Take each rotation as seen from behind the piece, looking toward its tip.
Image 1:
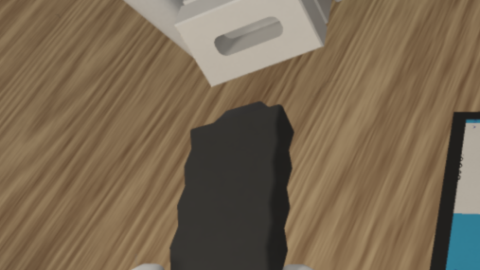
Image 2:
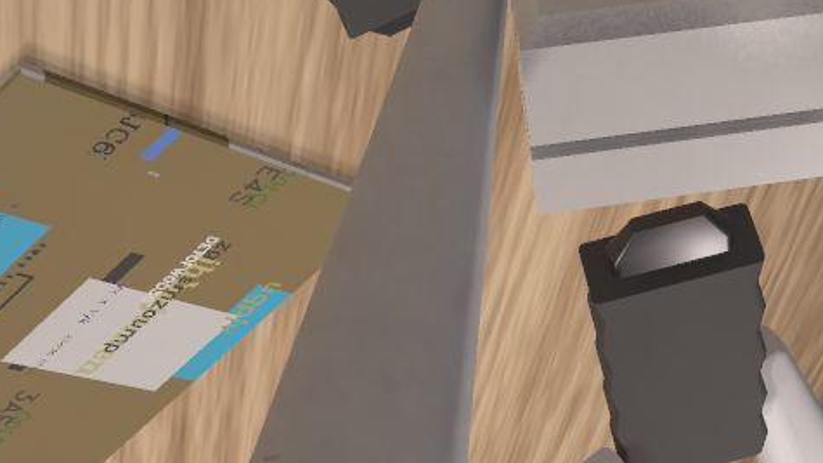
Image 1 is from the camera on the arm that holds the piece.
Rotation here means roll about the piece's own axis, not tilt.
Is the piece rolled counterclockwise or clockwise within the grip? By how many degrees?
counterclockwise, 23°
